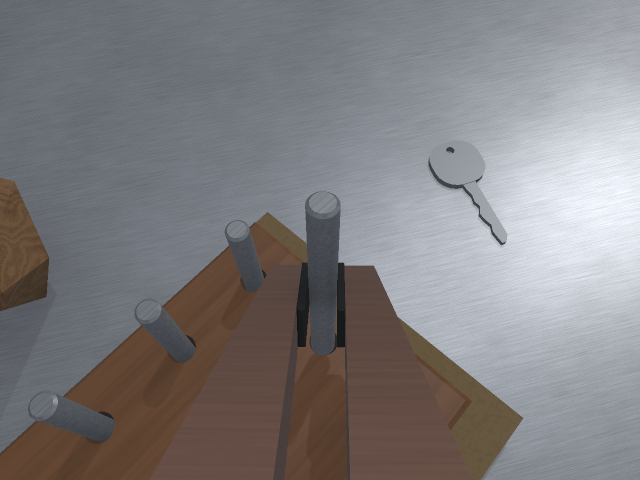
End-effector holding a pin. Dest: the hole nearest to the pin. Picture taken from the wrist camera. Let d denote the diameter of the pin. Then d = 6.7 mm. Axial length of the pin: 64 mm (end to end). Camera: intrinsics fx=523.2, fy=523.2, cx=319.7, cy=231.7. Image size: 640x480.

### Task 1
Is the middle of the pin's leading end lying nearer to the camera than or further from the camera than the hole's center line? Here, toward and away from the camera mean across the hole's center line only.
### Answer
Nearer

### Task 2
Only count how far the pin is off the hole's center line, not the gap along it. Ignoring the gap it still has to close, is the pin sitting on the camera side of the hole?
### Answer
Yes

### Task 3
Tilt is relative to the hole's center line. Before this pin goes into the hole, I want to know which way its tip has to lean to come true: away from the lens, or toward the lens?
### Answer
Away from the lens

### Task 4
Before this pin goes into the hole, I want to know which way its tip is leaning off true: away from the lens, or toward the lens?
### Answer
Toward the lens

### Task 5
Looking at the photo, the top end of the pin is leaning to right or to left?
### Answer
right

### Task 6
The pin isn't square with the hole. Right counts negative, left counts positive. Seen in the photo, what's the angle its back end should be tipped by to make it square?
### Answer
2°

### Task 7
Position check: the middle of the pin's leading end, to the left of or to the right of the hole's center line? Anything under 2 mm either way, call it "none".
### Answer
none

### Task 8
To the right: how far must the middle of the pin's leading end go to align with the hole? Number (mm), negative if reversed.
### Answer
0
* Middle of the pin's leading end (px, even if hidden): [322, 345]
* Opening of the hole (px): [323, 341]
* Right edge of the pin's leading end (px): [331, 344]
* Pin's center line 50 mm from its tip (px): [322, 246]
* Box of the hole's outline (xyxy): [309, 327, 337, 355]
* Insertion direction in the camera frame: [0.03, 0.48, 0.88]
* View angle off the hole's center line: 17°
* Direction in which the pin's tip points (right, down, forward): [0.00, 0.59, 0.81]
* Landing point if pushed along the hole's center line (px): [323, 352]
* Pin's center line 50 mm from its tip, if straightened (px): [317, 272]
